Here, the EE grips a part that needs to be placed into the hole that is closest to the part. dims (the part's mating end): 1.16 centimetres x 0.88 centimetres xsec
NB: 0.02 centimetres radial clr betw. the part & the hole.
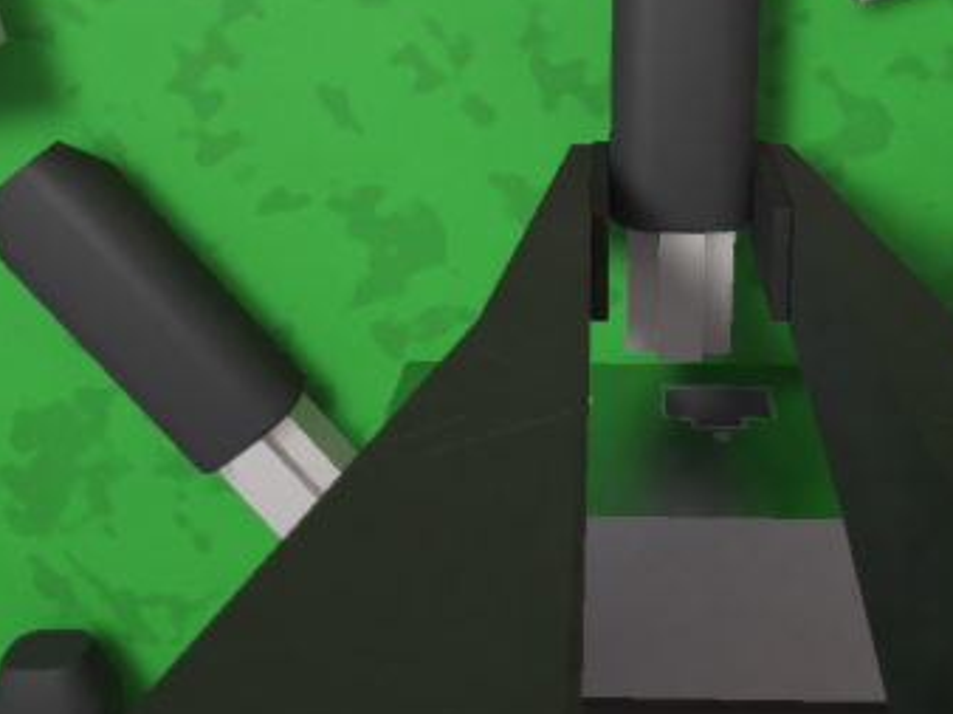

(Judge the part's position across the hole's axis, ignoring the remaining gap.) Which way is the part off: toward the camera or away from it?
Toward the camera, 1.2 mm.
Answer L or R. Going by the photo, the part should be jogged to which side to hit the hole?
R
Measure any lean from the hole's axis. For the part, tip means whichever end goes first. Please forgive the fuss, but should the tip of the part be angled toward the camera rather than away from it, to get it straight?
No
